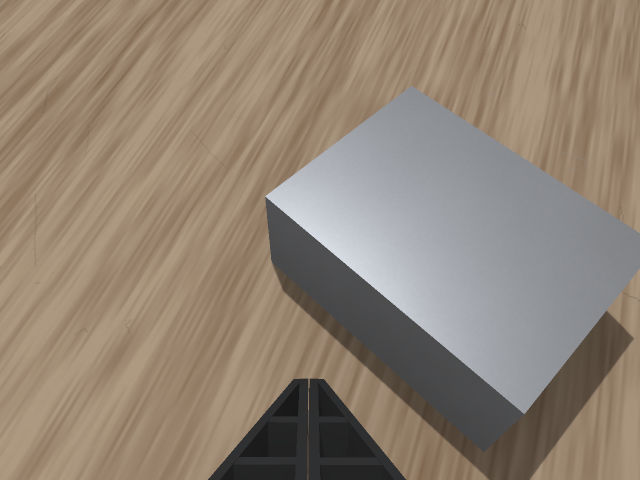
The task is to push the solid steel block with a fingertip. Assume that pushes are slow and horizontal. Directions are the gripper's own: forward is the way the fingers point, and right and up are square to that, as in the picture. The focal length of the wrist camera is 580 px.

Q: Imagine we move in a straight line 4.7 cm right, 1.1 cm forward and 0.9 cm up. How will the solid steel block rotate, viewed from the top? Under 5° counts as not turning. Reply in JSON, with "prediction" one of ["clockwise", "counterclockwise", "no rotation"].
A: {"prediction": "counterclockwise"}

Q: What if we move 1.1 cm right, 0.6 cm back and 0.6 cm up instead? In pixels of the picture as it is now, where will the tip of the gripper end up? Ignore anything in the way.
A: (365, 388)

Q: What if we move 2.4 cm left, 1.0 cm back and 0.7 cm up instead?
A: (181, 390)

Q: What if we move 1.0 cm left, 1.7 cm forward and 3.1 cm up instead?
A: (266, 229)

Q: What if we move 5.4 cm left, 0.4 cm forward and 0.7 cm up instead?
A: (55, 351)

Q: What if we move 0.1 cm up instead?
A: (308, 390)

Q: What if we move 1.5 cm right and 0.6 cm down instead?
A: (376, 419)
